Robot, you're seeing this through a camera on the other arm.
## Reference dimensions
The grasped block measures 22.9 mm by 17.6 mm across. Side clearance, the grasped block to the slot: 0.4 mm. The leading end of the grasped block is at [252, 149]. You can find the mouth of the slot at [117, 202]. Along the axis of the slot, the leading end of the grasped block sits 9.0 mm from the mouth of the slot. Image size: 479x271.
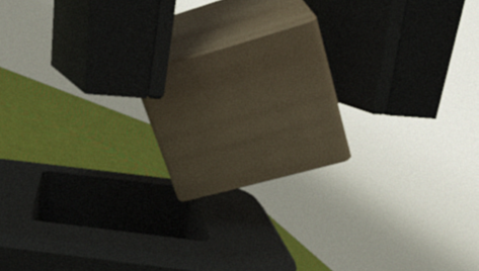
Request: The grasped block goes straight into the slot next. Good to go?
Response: No. Swing the grasped block's rear end 24 degrees right and 15 degrees to the far side, pivoting on its leading end. Turn it 4 degrees counterclockwise, as seen from its rear end. Move the grasped block 18 mm left and 7 mm to the near side. Then guide it straight in.
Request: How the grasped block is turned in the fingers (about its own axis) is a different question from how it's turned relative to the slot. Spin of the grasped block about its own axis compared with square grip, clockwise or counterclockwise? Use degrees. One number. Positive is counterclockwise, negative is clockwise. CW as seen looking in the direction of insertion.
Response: -17
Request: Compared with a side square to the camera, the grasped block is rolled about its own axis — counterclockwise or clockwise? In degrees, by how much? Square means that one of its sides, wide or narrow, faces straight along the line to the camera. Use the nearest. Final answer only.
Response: Counterclockwise, 1 degree
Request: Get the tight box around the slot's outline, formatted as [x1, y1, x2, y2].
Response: [29, 170, 211, 242]
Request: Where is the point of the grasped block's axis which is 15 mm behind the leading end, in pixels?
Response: [223, 58]
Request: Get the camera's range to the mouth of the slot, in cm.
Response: 9.5 cm
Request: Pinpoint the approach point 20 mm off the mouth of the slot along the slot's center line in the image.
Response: [134, 66]
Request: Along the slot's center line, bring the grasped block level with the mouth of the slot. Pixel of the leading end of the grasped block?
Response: [242, 207]
